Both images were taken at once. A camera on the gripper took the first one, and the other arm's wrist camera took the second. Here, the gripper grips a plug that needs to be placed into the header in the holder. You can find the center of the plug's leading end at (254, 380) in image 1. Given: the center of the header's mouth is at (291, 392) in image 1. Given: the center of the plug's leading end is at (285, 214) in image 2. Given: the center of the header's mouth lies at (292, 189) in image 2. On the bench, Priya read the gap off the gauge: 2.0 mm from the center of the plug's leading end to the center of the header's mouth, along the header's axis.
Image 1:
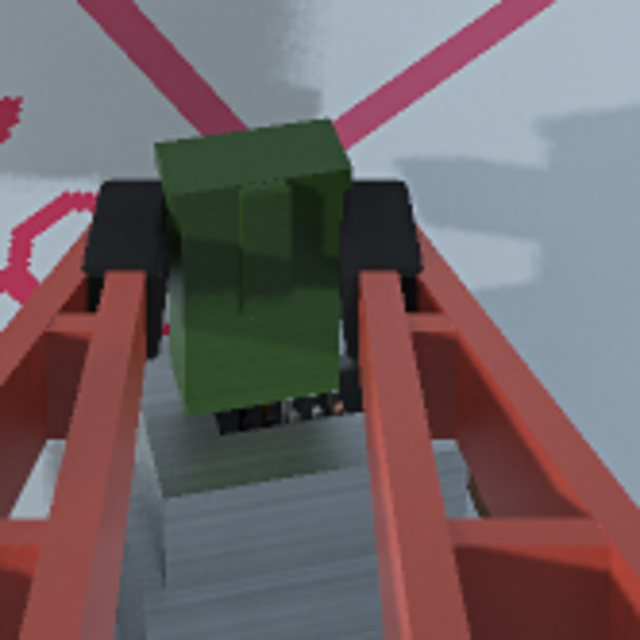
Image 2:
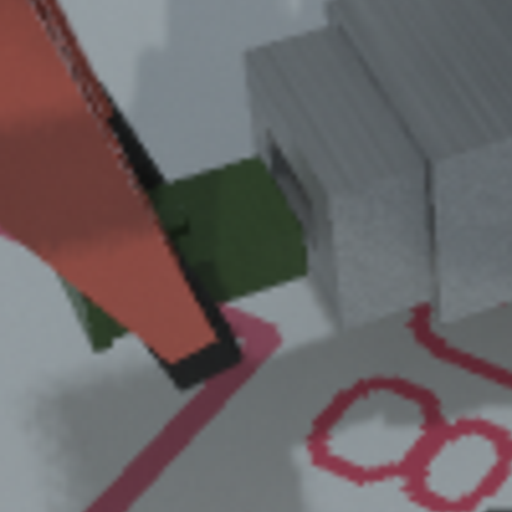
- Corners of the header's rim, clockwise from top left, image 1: (203, 376), (358, 351), (381, 409), (220, 435)
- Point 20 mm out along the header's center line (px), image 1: (292, 200)
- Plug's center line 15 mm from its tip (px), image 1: (253, 237)
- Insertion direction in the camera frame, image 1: [0.00, 0.90, 0.44]
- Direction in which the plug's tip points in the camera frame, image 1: [0.00, 0.90, 0.45]
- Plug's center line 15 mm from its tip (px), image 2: (145, 258)
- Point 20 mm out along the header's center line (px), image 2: (107, 248)
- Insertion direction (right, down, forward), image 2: [0.88, -0.28, 0.38]
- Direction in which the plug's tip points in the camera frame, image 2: [0.88, -0.28, 0.38]
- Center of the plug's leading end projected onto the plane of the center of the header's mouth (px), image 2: (302, 208)
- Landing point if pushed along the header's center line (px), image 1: (254, 397)

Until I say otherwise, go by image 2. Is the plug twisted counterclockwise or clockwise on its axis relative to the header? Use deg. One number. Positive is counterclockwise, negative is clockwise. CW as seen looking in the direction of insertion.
1

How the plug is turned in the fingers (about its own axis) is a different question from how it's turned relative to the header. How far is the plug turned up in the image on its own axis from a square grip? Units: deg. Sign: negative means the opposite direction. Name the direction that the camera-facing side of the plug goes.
14

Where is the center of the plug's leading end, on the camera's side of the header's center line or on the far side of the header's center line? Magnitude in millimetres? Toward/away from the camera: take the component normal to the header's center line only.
2.3 mm to the camera's side
